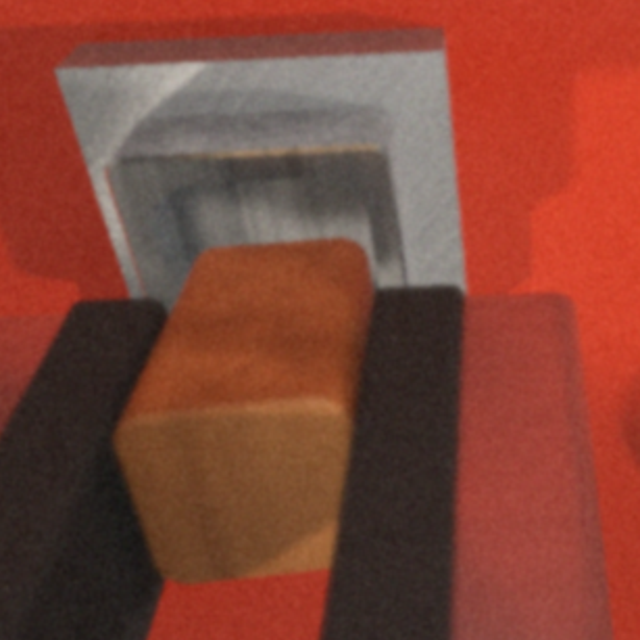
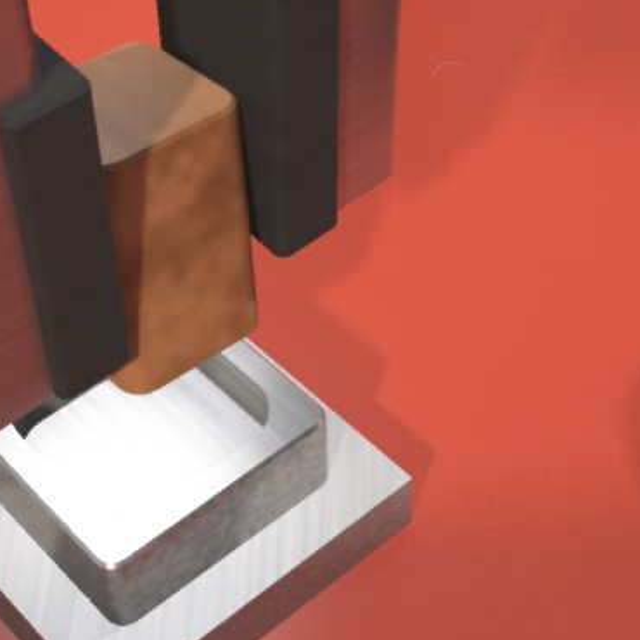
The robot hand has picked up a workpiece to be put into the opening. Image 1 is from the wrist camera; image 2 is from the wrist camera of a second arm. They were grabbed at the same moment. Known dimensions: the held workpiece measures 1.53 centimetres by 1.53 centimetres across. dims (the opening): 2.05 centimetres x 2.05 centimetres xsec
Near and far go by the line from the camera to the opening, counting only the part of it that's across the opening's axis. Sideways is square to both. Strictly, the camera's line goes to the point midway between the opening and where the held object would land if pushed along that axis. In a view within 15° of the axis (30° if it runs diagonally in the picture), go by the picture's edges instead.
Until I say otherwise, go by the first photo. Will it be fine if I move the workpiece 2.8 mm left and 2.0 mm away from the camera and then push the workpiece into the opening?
No. Swing the workpiece's back end 5 degrees away from the camera, pivoting on its tip. Then make that move, and push it straight in.
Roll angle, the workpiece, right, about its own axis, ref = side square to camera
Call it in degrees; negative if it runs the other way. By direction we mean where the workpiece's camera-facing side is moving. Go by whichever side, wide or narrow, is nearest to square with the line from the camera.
-20
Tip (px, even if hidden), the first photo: [292, 314]
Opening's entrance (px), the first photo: [272, 272]
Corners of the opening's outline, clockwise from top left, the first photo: [139, 187], [361, 174], [387, 346], [192, 360]
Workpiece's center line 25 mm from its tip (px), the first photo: [249, 497]
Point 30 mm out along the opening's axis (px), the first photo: [205, 493]
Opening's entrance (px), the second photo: [140, 409]
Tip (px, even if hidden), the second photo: [155, 325]
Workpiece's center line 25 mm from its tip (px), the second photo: [120, 102]
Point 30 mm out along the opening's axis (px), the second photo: [103, 174]
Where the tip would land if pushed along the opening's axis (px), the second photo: [164, 387]
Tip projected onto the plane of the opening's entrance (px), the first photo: [305, 264]
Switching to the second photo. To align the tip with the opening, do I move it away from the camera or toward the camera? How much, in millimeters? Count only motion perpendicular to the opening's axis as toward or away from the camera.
Toward, 2.4 mm
